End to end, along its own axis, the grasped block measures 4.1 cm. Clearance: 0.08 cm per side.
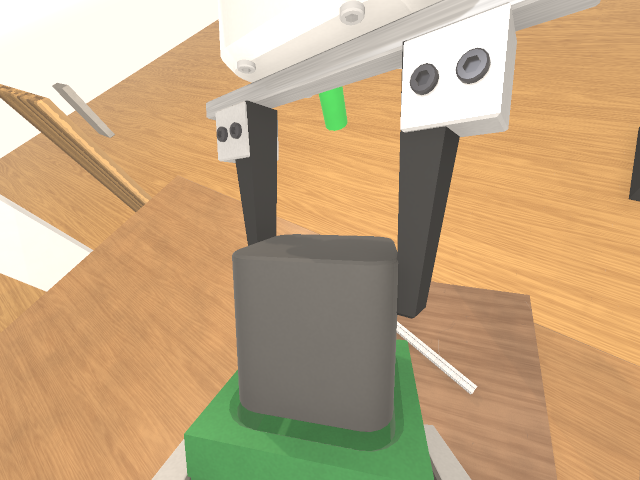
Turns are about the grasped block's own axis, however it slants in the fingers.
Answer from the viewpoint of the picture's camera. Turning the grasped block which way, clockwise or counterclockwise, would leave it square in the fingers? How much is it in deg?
27° clockwise
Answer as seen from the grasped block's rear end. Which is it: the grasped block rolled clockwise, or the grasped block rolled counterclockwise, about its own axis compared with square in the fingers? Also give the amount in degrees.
27° counterclockwise
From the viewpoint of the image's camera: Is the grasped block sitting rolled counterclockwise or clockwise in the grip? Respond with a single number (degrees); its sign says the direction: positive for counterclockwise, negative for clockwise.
+27
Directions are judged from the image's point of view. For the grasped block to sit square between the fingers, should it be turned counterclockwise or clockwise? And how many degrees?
27° clockwise
